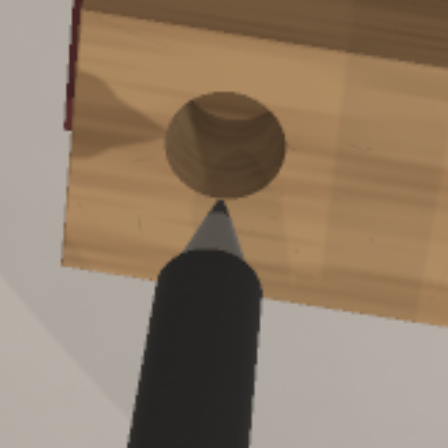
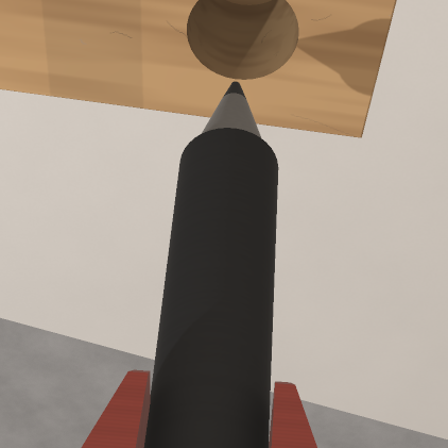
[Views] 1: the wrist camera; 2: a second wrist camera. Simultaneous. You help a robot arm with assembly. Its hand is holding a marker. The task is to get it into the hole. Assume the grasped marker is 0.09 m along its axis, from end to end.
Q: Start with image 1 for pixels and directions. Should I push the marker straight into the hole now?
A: Yes. It's lined up and straight, so push it straight in.
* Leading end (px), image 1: [220, 204]
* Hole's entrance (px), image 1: [225, 147]
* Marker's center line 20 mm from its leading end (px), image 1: [209, 288]
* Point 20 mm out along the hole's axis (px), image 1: [215, 222]
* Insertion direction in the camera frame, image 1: [0.10, -0.69, 0.71]
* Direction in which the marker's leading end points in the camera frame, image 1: [0.10, -0.70, 0.71]
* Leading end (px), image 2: [235, 85]
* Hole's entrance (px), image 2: [242, 32]
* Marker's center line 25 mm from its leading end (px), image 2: [227, 185]
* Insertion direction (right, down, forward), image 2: [0.07, -0.70, 0.71]
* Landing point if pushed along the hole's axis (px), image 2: [240, 31]
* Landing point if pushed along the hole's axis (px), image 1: [227, 147]
